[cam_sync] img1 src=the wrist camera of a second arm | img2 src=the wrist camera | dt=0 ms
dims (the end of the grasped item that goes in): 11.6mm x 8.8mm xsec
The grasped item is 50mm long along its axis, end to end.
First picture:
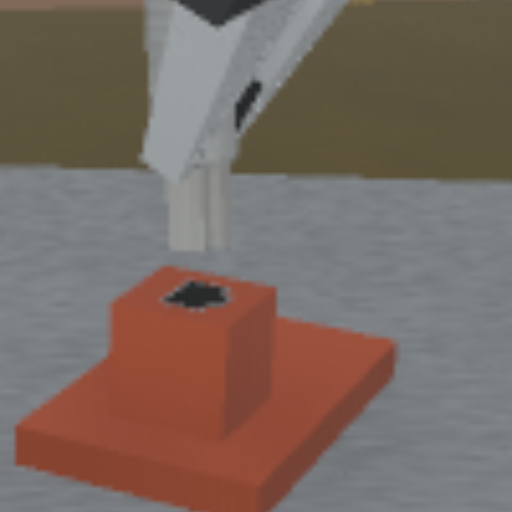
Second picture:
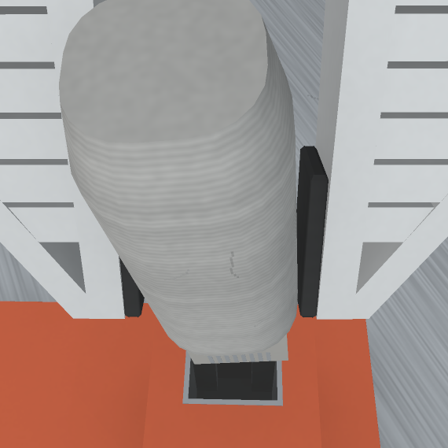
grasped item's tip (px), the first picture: [200, 245]
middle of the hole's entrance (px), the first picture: [195, 295]
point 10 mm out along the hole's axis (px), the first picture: [197, 242]
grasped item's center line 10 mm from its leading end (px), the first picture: [197, 190]
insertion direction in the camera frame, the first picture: [-0.03, 0.96, 0.27]
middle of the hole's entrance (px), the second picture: [233, 375]
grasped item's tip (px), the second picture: [240, 337]
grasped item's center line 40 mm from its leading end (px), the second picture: [190, 158]
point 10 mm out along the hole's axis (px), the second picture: [232, 343]
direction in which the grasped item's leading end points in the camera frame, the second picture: [0.12, 0.45, 0.89]
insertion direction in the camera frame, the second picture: [0.03, 0.57, 0.82]
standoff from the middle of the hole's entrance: 10 mm
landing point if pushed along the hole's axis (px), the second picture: [240, 368]
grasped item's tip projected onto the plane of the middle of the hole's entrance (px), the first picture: [197, 297]
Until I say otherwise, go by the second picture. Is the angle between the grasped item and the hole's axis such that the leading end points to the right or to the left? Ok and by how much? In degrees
right, 5°
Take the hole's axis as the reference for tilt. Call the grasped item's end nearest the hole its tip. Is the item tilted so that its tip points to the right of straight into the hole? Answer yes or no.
yes
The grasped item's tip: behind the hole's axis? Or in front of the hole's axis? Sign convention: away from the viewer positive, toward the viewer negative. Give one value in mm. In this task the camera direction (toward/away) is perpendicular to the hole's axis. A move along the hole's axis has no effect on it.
1
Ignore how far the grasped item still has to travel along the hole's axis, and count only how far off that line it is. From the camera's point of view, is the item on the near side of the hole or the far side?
The far side.
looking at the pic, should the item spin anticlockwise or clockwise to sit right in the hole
clockwise
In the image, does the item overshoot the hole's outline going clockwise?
No.
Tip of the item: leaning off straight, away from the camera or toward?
Away
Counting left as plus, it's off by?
-1 mm
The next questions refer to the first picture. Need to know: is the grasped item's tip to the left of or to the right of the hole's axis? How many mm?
0 mm
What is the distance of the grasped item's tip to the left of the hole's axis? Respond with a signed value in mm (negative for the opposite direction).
0
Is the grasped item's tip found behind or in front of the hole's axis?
in front
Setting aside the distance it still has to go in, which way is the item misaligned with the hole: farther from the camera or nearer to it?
Nearer
